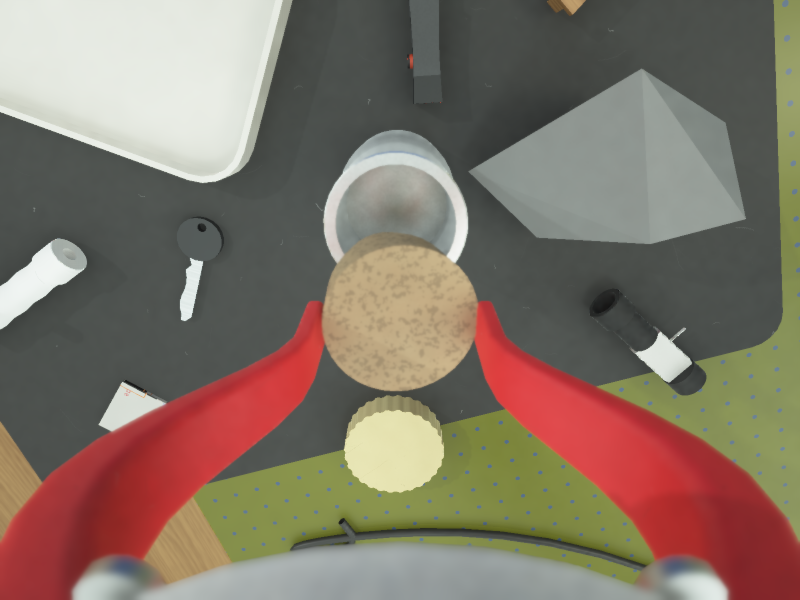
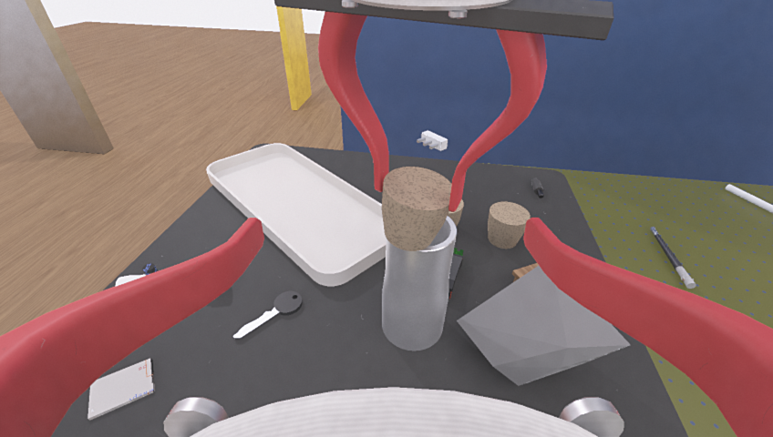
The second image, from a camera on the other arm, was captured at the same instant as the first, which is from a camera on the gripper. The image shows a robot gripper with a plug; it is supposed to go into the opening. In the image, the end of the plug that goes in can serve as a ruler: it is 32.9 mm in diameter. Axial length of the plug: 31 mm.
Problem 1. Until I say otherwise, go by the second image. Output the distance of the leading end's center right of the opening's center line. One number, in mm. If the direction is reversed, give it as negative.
-7
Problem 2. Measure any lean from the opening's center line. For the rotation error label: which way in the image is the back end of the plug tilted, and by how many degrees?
Right, 7°
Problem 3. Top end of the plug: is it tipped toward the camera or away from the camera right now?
toward
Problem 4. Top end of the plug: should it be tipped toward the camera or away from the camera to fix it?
away
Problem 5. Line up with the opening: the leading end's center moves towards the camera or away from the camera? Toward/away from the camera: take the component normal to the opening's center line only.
away
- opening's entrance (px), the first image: (395, 226)
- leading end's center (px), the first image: (386, 278)
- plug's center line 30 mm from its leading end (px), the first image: (401, 320)
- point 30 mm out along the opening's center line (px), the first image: (394, 256)
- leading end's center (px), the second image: (408, 233)
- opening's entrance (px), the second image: (421, 227)
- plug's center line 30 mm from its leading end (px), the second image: (419, 188)
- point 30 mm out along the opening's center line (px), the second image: (425, 181)
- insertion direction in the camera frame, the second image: [-0.03, 0.80, 0.61]
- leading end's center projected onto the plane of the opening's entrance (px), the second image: (408, 239)
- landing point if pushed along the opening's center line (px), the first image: (387, 273)
